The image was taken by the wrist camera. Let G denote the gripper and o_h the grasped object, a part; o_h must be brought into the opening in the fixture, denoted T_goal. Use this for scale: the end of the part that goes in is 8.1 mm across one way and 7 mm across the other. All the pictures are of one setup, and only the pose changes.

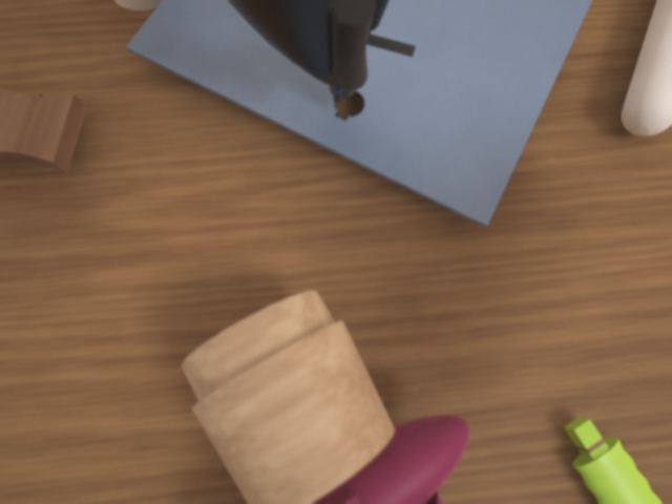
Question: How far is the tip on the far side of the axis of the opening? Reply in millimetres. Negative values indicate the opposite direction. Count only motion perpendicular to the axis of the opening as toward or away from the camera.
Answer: +1.1
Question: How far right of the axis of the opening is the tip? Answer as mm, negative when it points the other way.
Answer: -2.2
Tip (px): [342, 87]
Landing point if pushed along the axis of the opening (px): [341, 99]
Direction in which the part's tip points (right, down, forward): [0.00, 0.22, 0.97]
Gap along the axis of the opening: 5.0 mm

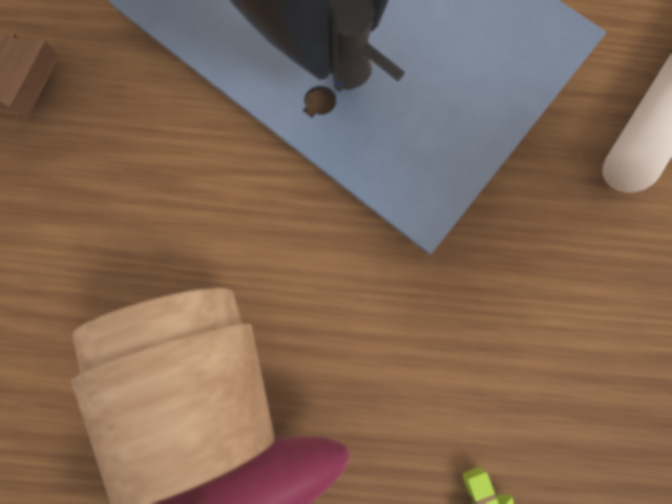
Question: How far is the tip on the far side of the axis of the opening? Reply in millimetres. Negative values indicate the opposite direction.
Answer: +6.3
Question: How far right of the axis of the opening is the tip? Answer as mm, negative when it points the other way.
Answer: +7.3
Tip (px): [348, 78]
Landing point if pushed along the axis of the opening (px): [348, 79]
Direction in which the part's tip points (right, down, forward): [0.06, 0.09, 0.99]
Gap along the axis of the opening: 0.8 mm

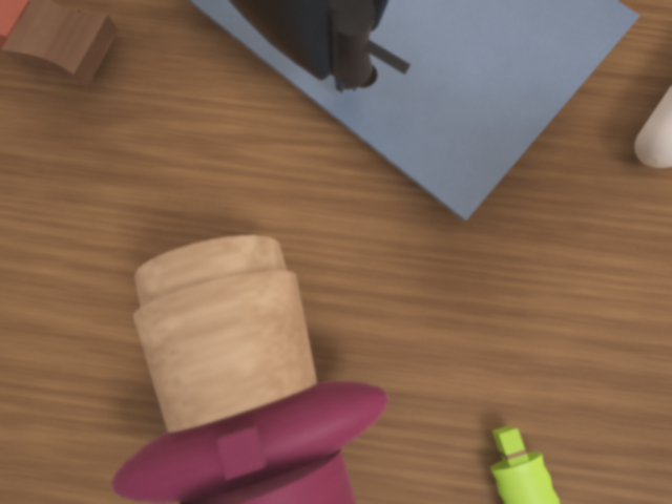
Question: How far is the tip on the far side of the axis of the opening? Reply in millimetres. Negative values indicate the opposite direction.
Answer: -4.4
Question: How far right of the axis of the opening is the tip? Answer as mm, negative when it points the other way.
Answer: -3.7
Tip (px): [348, 77]
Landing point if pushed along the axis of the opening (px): [347, 87]
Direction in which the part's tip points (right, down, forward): [0.06, 0.08, 0.99]
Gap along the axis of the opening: 4.4 mm

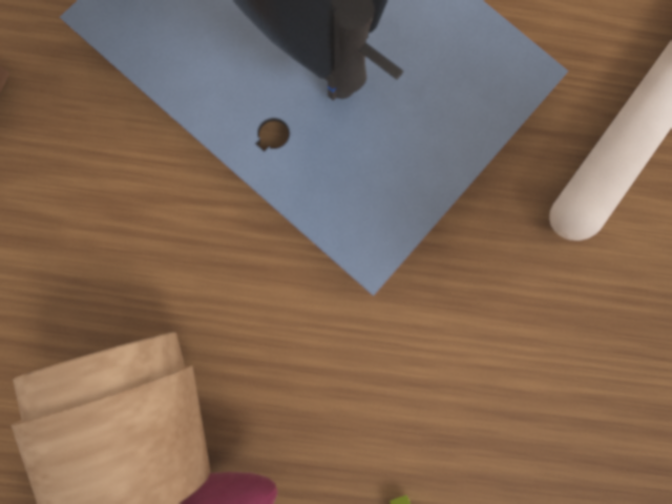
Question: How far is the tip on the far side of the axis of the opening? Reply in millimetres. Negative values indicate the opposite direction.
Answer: +10.9
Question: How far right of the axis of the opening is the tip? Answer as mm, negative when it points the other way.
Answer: +18.8
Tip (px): [342, 87]
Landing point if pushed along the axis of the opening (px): [341, 90]
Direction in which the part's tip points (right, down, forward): [0.00, 0.22, 0.97]
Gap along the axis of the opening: 1.5 mm

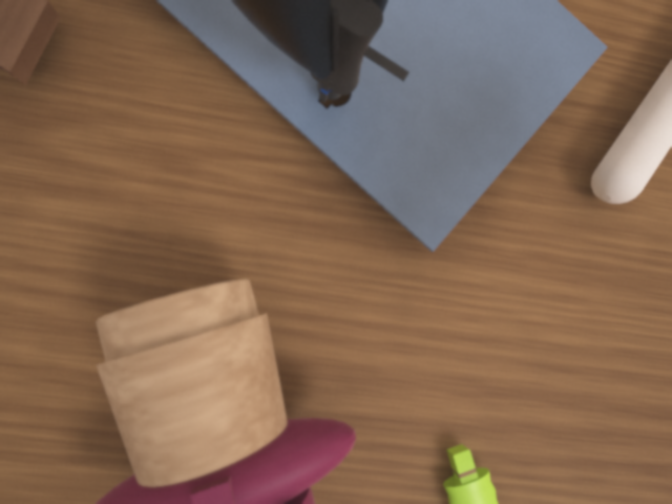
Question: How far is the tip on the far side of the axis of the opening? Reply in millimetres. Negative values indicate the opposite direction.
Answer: +0.2
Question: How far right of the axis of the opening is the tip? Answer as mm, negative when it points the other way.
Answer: -1.6
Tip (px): [330, 88]
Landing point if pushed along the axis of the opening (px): [329, 89]
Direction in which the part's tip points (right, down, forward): [-0.18, 0.19, 0.97]
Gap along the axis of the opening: 0.5 mm

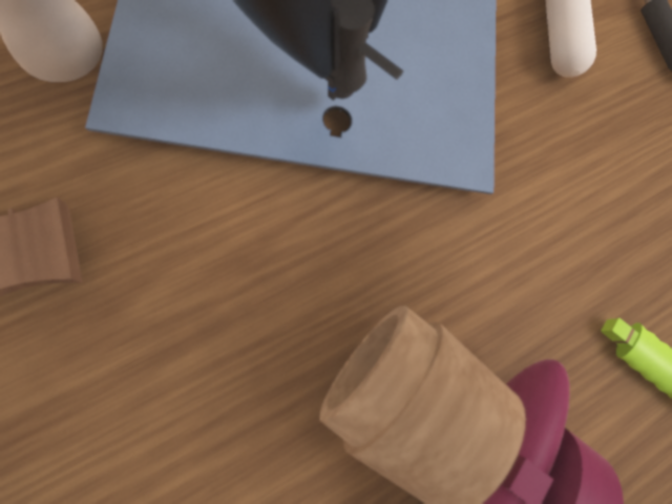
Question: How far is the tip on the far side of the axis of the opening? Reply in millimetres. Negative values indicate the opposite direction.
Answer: +4.0
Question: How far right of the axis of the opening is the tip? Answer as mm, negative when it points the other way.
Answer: -1.4
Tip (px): [342, 87]
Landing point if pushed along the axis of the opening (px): [336, 105]
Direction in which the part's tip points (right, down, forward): [0.00, 0.22, 0.97]
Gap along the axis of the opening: 8.8 mm

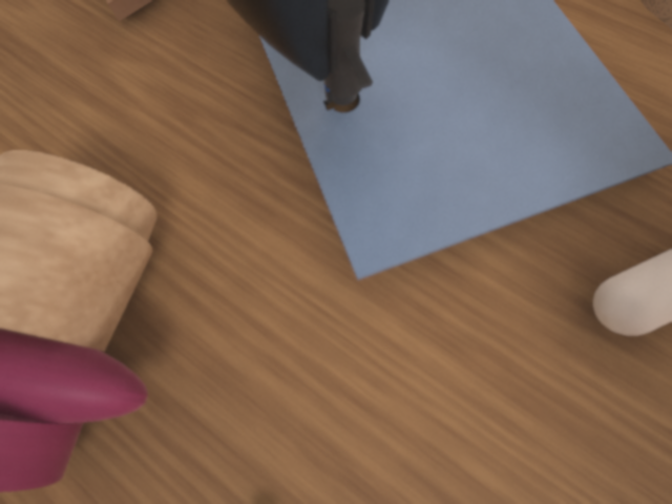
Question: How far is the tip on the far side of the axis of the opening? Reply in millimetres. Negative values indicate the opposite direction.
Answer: 0.0
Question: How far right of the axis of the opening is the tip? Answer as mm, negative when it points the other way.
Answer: -0.1
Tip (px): [343, 95]
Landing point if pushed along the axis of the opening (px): [343, 99]
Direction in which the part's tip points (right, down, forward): [0.05, 0.35, 0.94]
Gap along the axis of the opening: 1.8 mm

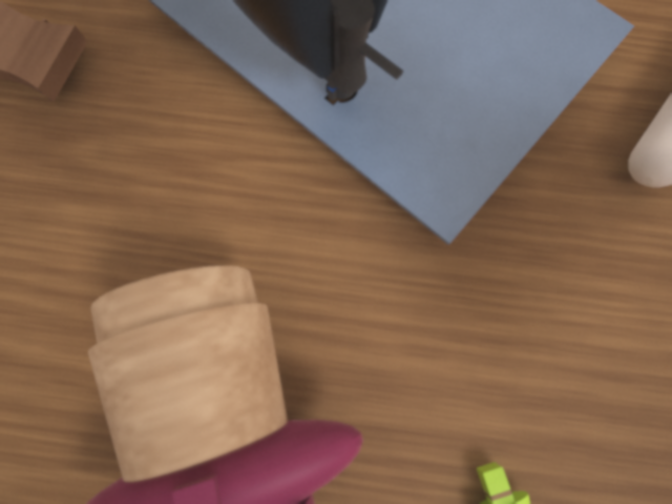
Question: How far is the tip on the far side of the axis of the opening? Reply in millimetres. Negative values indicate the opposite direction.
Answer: 0.0
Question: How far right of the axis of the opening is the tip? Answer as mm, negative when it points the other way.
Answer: 0.0
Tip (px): [342, 87]
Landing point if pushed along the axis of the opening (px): [342, 88]
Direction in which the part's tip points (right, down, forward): [0.00, 0.22, 0.97]
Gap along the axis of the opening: 0.2 mm
